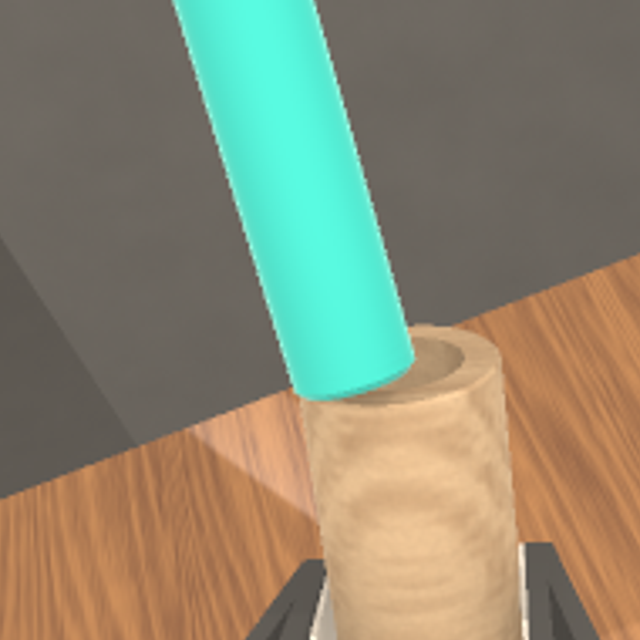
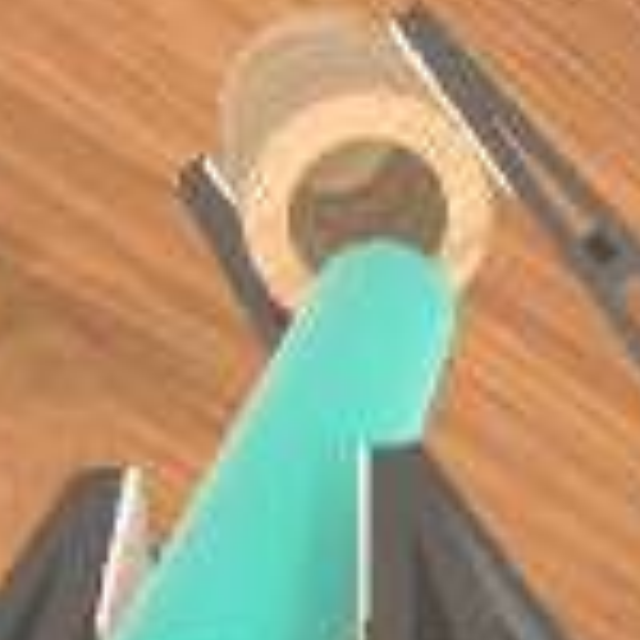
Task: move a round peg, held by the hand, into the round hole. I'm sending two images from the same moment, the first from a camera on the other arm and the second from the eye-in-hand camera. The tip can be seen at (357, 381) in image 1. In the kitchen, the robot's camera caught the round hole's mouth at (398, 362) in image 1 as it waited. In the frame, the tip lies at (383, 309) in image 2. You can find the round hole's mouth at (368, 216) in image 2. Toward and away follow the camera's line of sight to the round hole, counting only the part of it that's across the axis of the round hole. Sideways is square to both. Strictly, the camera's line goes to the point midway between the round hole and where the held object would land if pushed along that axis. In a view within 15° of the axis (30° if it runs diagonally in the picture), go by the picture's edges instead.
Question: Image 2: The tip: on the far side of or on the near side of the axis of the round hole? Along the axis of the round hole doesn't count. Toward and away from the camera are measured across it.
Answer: far side
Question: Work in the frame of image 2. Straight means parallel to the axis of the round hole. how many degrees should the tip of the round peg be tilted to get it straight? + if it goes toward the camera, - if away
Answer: +6°
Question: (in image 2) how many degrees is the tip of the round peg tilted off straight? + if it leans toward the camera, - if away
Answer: -6°
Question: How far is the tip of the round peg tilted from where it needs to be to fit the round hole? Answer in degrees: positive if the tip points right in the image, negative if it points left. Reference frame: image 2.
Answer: +12°
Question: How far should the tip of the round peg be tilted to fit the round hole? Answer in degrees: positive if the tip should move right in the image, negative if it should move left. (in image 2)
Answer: -12°
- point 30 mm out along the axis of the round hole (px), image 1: (360, 48)
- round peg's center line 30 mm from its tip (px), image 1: (260, 55)
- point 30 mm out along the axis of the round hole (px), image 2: (416, 327)
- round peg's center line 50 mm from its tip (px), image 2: (287, 526)
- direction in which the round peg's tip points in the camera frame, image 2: [0.14, -0.19, 0.97]
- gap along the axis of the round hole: 1 mm
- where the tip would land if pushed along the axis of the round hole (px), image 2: (381, 304)
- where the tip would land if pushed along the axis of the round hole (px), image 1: (359, 393)
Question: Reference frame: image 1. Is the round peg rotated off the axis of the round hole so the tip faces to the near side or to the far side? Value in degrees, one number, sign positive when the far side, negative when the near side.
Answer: -10
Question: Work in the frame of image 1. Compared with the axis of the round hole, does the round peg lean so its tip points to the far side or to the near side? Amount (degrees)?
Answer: near side, 10°
